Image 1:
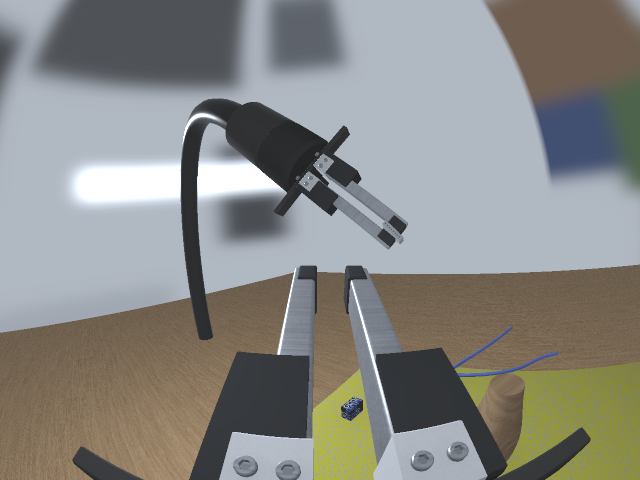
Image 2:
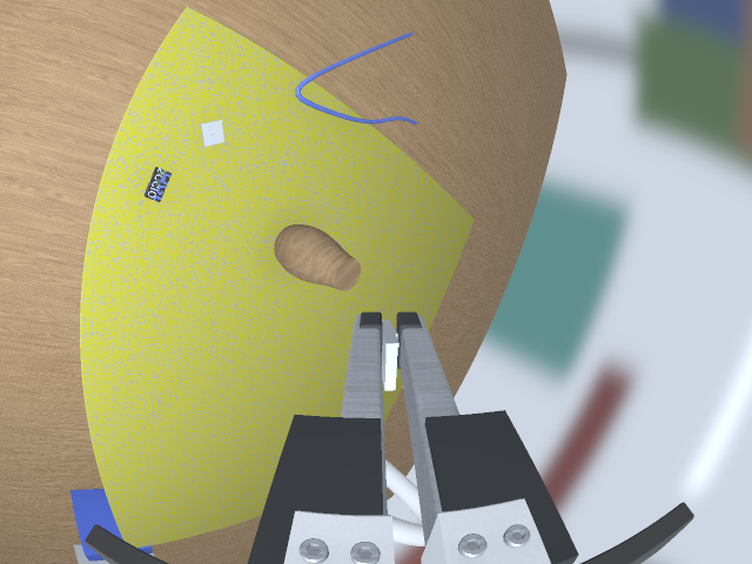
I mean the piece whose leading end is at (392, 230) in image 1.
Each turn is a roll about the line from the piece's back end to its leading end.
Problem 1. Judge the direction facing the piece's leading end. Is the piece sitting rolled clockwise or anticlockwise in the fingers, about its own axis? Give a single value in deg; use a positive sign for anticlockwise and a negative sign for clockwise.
-6
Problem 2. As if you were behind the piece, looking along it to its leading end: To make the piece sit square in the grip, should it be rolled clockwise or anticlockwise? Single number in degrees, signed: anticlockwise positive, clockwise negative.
-6
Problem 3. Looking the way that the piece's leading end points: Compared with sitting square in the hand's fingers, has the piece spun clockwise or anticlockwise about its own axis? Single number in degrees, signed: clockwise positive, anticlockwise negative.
-6
